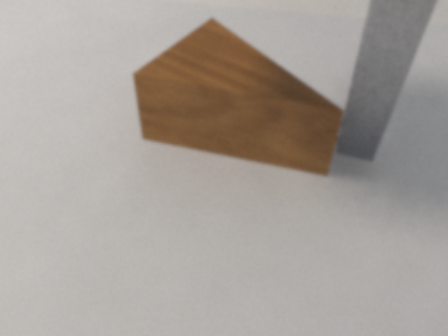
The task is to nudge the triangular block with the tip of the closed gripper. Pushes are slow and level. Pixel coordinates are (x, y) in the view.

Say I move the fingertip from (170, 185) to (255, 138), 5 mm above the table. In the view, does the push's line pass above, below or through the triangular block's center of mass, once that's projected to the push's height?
Below it

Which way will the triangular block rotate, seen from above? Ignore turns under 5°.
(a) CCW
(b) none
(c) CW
a
